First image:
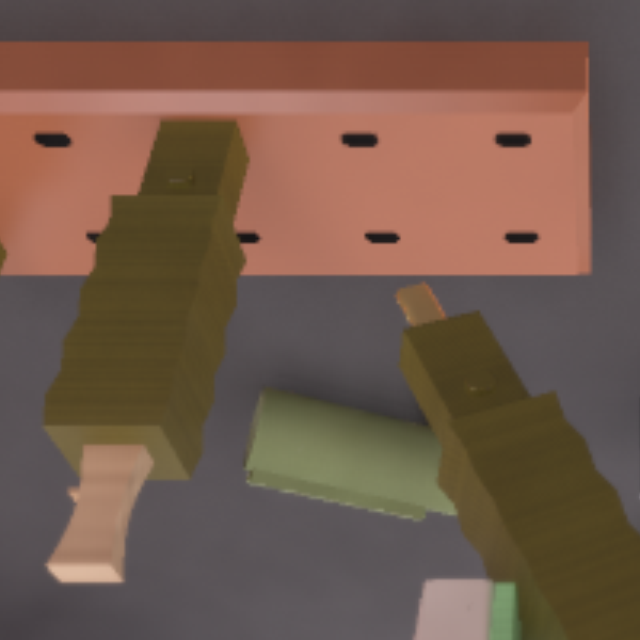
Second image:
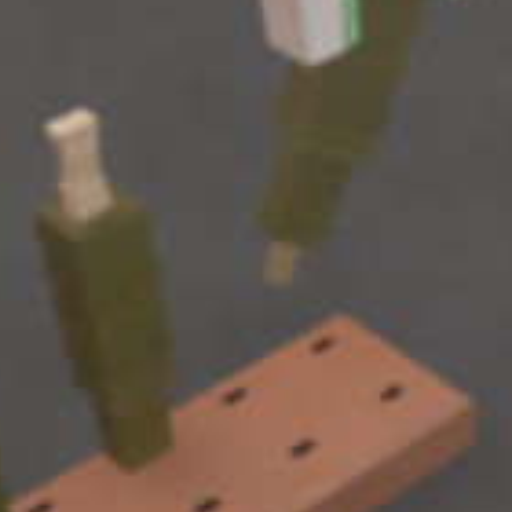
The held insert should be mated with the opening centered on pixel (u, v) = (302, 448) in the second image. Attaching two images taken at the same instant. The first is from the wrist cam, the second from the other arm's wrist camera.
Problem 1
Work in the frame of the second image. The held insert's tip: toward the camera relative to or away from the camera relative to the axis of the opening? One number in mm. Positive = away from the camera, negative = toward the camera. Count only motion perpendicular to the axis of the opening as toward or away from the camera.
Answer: 17
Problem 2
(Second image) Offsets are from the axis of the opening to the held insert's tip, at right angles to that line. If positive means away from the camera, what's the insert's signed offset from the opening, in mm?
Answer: +17 mm
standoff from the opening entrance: 22 mm
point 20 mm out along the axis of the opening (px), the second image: (292, 355)
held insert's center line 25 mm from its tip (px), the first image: (498, 444)
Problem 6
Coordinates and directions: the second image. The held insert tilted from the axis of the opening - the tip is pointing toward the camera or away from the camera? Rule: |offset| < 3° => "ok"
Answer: toward
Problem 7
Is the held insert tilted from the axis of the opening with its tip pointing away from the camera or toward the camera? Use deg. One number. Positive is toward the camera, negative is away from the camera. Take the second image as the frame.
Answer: 15.9
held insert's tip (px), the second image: (274, 281)
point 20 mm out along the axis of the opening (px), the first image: (366, 347)
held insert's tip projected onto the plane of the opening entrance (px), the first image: (427, 162)
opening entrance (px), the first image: (382, 237)
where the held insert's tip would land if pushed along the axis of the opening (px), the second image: (286, 384)
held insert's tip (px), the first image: (411, 290)
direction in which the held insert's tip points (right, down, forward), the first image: [-0.47, -0.74, 0.47]
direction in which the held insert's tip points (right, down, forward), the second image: [-0.34, 0.84, 0.42]
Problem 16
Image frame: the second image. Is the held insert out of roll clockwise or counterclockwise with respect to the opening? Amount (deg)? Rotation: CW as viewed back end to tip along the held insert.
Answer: Hard to tell from this view: somewhere between 25.0° clockwise and 10.0° counterclockwise. I'd look again from closer, or from another side.
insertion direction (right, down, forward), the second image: [0.04, 0.71, 0.70]
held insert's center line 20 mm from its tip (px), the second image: (312, 168)
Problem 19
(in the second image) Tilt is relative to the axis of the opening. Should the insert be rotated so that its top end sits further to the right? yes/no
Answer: no
